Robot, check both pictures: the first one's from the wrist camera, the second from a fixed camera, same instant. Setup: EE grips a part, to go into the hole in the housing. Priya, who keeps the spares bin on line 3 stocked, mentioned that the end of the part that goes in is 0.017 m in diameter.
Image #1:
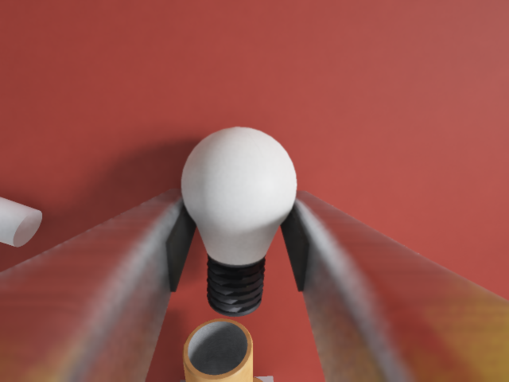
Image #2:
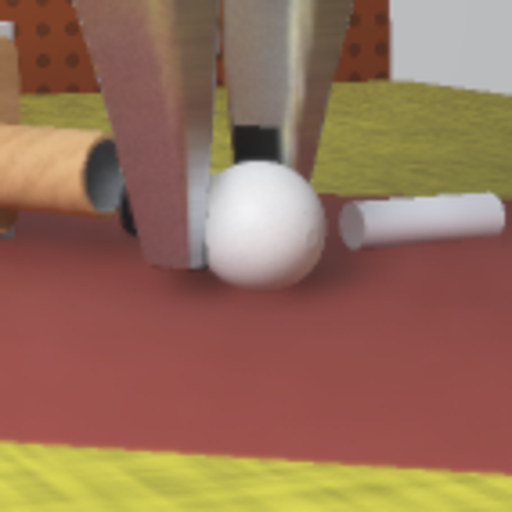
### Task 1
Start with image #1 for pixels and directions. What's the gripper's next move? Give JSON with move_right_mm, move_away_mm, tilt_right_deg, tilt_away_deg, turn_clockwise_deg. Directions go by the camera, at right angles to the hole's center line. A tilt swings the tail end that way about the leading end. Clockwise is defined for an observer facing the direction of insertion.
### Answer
{"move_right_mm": -5.7, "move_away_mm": -4.4, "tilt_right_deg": -4, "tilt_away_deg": -4, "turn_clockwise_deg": 0}
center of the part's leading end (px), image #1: (234, 297)
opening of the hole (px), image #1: (218, 345)
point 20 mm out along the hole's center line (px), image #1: (214, 293)
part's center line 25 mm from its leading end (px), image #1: (238, 222)
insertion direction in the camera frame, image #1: [0.00, 0.93, 0.37]
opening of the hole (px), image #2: (107, 175)
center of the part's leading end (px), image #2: (139, 202)
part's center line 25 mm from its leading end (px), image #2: (222, 219)
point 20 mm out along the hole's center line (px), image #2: (174, 181)
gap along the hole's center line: 13.6 mm
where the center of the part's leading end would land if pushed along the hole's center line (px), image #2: (94, 197)
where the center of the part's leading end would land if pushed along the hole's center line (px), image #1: (235, 331)
